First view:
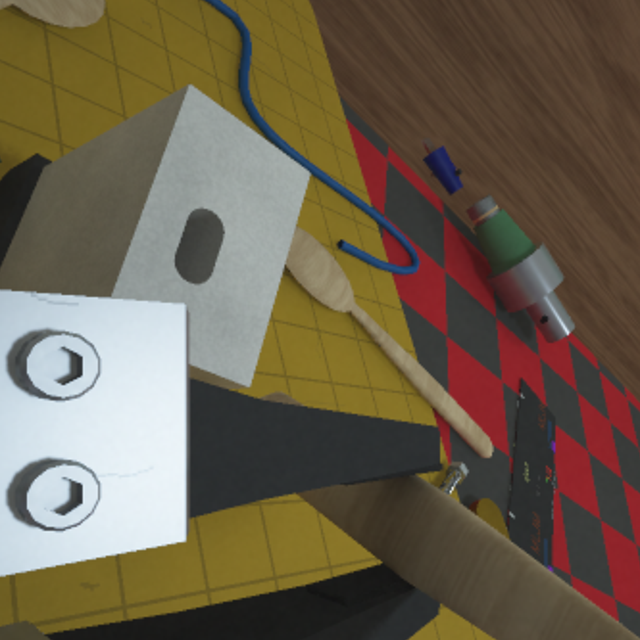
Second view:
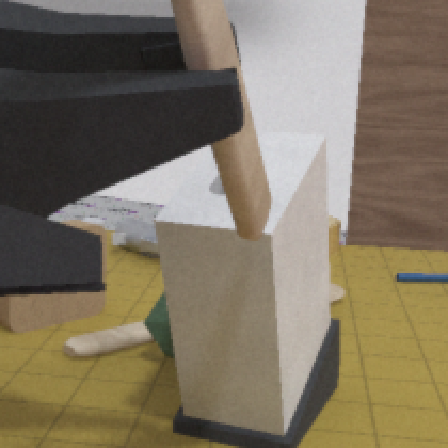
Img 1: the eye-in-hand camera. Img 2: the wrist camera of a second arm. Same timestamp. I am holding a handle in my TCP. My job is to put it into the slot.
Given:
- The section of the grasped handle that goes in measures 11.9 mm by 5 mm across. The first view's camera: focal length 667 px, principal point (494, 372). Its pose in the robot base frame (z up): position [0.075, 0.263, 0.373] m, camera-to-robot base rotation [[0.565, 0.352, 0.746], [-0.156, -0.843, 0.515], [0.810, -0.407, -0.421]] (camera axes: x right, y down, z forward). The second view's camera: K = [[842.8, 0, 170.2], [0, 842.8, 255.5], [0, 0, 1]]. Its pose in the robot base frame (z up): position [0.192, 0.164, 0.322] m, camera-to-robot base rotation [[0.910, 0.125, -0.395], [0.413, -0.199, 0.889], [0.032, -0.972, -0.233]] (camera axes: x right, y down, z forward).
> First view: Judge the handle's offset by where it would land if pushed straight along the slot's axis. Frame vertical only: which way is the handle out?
Toward the bottom
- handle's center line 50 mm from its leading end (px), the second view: (205, 34)
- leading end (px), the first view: (255, 415)
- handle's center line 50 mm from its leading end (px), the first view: (446, 550)
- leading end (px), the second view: (257, 226)
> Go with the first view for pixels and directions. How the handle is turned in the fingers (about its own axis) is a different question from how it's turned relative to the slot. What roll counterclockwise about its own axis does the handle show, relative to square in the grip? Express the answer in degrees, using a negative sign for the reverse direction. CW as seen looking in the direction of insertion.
-22
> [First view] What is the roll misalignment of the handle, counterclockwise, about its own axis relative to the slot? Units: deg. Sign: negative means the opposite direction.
-2
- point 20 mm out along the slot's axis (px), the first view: (272, 223)
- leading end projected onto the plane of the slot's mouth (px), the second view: (259, 248)
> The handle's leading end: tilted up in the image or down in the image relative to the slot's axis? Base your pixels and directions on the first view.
up
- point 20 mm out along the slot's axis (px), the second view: (221, 100)
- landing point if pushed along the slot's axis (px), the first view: (237, 416)
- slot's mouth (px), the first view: (200, 245)
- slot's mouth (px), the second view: (228, 180)
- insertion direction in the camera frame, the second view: [0.12, 0.83, 0.55]
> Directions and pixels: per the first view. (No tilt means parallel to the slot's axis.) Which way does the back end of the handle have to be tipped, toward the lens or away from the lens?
Away from the lens
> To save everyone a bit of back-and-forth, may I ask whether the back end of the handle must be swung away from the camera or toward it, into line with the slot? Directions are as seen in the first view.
Away
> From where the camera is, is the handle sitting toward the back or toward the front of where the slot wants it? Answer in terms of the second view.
front
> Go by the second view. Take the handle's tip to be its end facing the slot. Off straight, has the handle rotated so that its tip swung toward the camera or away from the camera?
Away from the camera
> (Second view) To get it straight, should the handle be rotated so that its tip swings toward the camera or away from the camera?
Toward the camera
